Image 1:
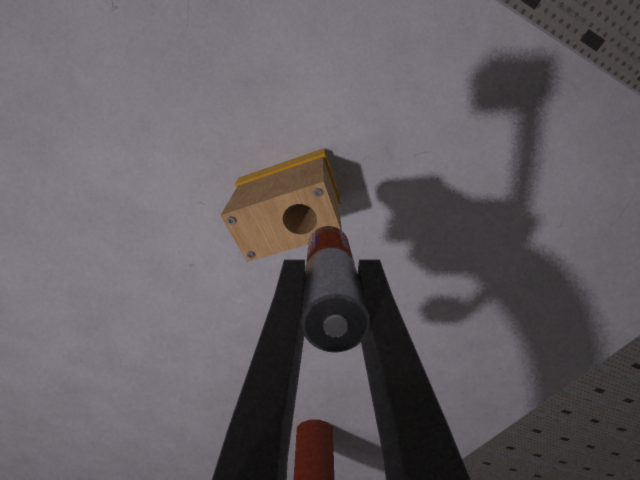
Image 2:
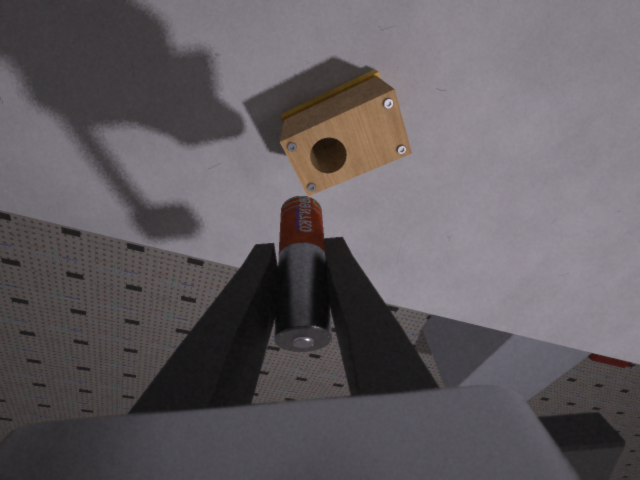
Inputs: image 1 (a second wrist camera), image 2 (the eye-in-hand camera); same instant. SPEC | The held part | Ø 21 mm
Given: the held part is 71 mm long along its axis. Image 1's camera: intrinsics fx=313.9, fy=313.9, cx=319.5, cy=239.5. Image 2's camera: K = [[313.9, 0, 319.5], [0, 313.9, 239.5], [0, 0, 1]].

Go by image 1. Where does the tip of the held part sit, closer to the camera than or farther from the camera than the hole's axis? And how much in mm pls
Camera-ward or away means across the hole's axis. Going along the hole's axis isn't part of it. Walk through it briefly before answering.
Image 1: tip at (328, 245), hole at (299, 219)
Image 2: tip at (301, 211), hole at (328, 156)
Let g be the gap along the axis, d the offset away from image 1's camera, and s the offset to the right in image 1
s ≈ 17.1 mm
In image 1 it looks 11.3 mm out along the axis: 0.47 g + 0.88 d - 0.08 s = 11.3
In image 2 it looks 24.3 mm out along the axis: 0.35 g - 0.93 d - 0.15 s = 24.3
Solving: g = 47.5 mm, d = -11.0 mm
Answer: closer, 11.0 mm
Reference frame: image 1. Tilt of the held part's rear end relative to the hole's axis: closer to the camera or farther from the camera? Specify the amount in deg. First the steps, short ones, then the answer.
Tip at (328, 245)
50 mm back along its center line: (332, 292)
If it were straight, that would be at (331, 316)
The difference has a component of 21.4 px closer to the camera
At about 2.0 px/mm, that's 21.4 / 2.0 = 10.7 mm
Its rear end leans asin(10.7 / 50) = 12° that way, so its tip points farther from the camera
Answer: closer, 12 degrees
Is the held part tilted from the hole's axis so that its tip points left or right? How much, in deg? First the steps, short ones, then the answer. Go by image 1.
Tip at (328, 245)
50 mm back along its center line: (332, 292)
If it were straight, that would be at (331, 316)
The difference has a component of 0.4 px left
At about 2.68 px/mm, that's 0.4 / 2.68 = 0.1 mm
Its rear end leans asin(0.1 / 50) = 0° that way
Answer: 0 degrees
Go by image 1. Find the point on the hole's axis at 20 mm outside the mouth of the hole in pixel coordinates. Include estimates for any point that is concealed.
(298, 235)
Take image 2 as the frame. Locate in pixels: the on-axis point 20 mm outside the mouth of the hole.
(330, 168)
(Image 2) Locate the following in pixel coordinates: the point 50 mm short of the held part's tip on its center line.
(302, 293)
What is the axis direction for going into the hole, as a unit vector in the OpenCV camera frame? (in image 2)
[-0.04, -0.57, 0.82]
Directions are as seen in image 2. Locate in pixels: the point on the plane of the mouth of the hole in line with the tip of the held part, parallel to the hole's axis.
(301, 174)
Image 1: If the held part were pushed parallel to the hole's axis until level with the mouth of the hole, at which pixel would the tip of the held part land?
(326, 205)
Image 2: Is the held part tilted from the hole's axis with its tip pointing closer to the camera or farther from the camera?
closer
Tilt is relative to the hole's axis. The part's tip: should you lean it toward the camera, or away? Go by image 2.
away
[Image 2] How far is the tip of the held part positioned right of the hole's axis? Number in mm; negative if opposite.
-17.5
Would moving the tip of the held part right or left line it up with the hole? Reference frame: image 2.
right
